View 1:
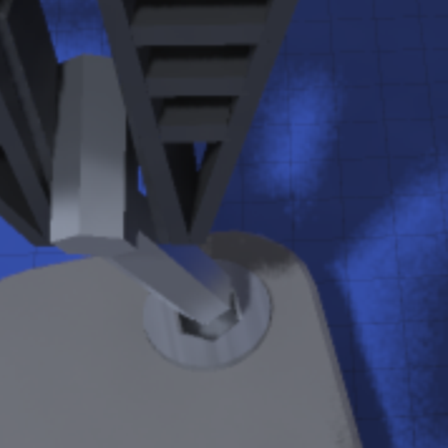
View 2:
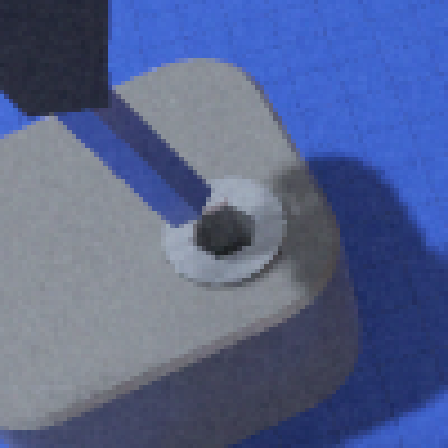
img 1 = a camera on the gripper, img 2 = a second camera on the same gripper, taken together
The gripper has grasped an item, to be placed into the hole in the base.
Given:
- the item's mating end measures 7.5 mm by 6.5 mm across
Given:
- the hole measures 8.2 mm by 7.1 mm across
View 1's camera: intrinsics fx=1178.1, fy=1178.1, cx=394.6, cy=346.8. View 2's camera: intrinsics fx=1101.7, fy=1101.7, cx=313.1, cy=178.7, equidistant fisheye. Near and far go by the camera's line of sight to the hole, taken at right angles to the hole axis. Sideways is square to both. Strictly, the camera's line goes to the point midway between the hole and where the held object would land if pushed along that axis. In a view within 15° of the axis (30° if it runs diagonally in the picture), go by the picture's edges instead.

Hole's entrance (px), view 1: (207, 310)
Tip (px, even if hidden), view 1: (204, 295)
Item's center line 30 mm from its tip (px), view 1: (118, 223)
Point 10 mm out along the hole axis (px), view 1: (197, 265)
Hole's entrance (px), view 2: (223, 229)
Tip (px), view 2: (188, 204)
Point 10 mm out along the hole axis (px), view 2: (206, 183)
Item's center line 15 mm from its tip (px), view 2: (113, 131)
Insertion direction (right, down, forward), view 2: [0.14, 0.57, 0.81]
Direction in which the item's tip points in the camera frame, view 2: [0.49, 0.56, 0.67]
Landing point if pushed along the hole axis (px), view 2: (203, 238)
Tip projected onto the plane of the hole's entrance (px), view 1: (211, 329)
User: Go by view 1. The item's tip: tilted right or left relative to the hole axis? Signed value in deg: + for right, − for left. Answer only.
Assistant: +12.3
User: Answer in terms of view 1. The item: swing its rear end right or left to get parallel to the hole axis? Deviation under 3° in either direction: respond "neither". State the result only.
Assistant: Right
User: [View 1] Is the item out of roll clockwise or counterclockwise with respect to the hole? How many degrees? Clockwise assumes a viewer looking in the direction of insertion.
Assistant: Clockwise, 14.9°
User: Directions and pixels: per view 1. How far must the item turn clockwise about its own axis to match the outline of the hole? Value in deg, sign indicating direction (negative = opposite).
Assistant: -14.9
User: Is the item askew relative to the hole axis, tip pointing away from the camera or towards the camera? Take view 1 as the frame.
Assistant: Away
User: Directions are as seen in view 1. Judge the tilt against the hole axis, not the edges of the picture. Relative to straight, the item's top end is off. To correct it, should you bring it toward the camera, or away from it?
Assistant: away
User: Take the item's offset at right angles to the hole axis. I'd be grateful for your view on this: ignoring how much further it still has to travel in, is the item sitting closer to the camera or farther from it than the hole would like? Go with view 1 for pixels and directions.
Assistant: closer
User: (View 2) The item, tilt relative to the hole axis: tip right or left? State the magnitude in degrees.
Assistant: Right, 18.3°
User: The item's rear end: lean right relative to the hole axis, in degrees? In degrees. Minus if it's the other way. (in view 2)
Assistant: -18.3
